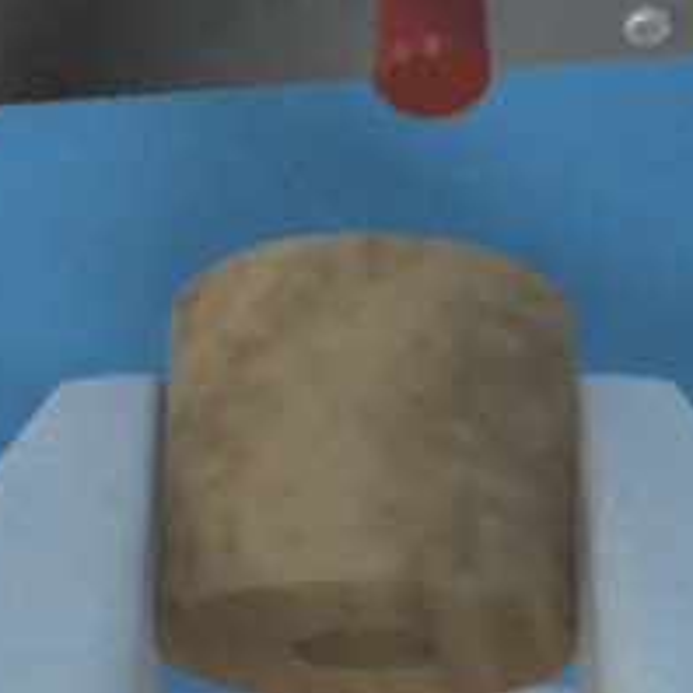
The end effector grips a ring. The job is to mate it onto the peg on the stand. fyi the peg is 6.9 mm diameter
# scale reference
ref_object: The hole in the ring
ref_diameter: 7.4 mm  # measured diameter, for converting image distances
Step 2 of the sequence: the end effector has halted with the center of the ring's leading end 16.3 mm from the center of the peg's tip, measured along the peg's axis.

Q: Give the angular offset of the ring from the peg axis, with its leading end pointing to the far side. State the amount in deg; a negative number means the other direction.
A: -9

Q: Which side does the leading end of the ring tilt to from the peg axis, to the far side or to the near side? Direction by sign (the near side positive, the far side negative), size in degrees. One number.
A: 9

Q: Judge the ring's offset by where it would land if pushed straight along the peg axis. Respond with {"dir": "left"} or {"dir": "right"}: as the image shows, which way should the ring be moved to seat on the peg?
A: {"dir": "right"}

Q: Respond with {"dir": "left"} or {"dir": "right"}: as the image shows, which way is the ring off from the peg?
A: {"dir": "left"}

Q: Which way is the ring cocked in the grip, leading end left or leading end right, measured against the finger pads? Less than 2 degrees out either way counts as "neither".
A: neither

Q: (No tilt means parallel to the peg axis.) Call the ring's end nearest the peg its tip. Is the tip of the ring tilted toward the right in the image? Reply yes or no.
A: yes

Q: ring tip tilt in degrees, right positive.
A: 2

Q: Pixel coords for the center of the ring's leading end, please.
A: (371, 324)

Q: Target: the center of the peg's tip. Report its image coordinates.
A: (431, 87)

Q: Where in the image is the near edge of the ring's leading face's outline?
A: (365, 227)

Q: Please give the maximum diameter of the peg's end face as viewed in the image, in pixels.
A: 97 px

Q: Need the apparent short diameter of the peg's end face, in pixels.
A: 65 px

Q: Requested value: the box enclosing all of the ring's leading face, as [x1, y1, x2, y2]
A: [171, 227, 571, 405]

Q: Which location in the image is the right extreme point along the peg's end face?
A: (479, 86)

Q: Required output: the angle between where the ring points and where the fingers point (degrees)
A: 13 degrees

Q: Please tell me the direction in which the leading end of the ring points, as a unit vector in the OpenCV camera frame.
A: [0.02, -0.94, 0.34]

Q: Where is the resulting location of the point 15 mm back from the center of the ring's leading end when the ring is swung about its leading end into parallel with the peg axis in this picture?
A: (373, 567)

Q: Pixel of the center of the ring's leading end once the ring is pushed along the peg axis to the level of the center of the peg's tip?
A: (369, 93)
